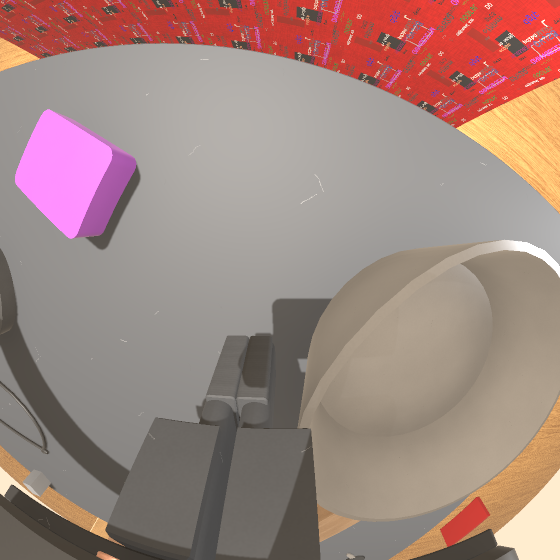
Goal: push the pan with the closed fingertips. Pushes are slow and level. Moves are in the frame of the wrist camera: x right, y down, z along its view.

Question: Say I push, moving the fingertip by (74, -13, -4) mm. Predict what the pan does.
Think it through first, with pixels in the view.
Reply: The push goes from (251, 360) to (418, 328).
In the view, it goes mostly right.
The center of mass is at (424, 386). Projected to the push's height, it's at (434, 398).
The push's line passes above the center of mass.
Pushing right, above the center of mass, turns it clockwise.
Answer: It slides, and turns clockwise by about 20° (seen from above).

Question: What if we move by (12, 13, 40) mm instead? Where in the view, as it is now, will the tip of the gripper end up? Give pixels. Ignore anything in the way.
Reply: (278, 362)
